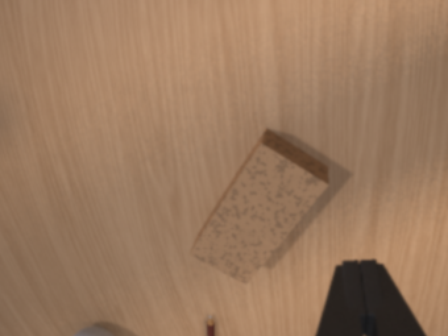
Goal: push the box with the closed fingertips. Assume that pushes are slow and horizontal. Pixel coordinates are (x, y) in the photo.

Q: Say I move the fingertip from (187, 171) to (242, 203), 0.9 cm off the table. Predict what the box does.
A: It slides along with almost no turn.
